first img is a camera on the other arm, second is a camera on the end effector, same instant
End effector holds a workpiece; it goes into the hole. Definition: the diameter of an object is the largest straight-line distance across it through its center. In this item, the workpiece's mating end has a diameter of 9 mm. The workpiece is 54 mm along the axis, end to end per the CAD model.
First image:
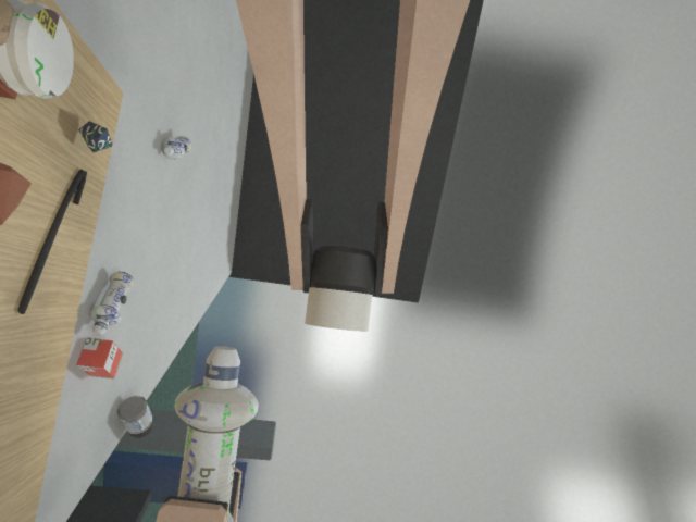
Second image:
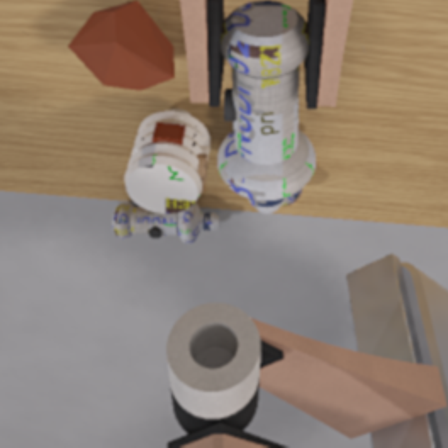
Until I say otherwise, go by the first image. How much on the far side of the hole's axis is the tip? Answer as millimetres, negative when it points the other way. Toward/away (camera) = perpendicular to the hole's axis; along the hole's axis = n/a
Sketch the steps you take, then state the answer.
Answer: The first image: tip at [225, 348], hole at [336, 327]
The second image: tip at [267, 204], hole at [213, 344]
Let g be the gap along the axis, d the offset away from the first image's camera, and s the offset to the right in the first image
s ≈ -31.0 mm
In the first image it looks 9.3 mm out along the axis: 1.0 g - 0.06 d - 0.01 s = 9.3
In the second image it looks 14.0 mm across the axis (right is positive): -0.99 d - 0.16 s = 14.0
Solving: g = 8.4 mm, d = -9.1 mm
=> -9.1
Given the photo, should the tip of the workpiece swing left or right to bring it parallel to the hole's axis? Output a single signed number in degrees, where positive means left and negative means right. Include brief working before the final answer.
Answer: Tip at [225, 348]
30 mm back along its center line: [209, 458]
If it were straight, that would be at [209, 460]
The difference has a component of 0.1 px left
At about 3.79 px/mm, that's 0.1 / 3.79 = 0.0 mm
Its back end leans asin(0.0 / 30) = 0° that way
=> 0
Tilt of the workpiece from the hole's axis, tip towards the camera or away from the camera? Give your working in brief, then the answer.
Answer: Tip at [225, 348]
30 mm back along its center line: [209, 458]
If it were straight, that would be at [209, 460]
The difference has a component of 1.6 px away from the camera
At about 1.52 px/mm, that's 1.6 / 1.52 = 1.1 mm
Its back end leans asin(1.1 / 30) = 2° that way, so its tip points towards the camera
=> Towards
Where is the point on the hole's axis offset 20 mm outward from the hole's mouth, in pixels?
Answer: [328, 393]
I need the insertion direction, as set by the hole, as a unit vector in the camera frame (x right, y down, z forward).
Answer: [0.12, -0.99, 0.09]
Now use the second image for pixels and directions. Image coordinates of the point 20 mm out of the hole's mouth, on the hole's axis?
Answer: [211, 288]
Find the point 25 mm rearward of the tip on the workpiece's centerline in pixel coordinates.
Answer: [266, 127]
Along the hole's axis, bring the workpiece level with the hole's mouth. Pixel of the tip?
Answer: [266, 227]
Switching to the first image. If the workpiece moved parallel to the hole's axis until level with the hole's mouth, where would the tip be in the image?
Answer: [229, 317]
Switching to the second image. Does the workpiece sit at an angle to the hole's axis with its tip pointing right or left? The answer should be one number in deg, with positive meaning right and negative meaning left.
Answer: 2
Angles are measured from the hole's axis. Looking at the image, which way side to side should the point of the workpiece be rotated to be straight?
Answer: Left
